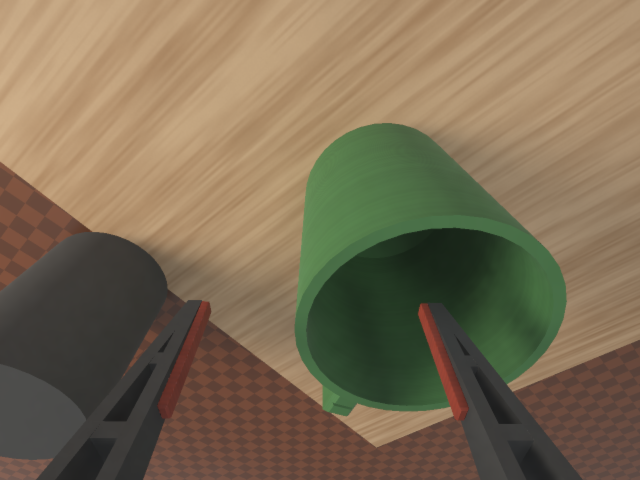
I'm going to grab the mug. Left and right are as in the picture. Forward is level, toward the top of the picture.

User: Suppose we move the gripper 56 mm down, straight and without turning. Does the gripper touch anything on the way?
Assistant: No.

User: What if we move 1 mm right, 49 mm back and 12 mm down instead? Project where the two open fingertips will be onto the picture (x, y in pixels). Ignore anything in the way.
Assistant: (239, 375) and (396, 377)

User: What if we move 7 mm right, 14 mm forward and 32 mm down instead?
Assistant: (247, 218) and (423, 221)
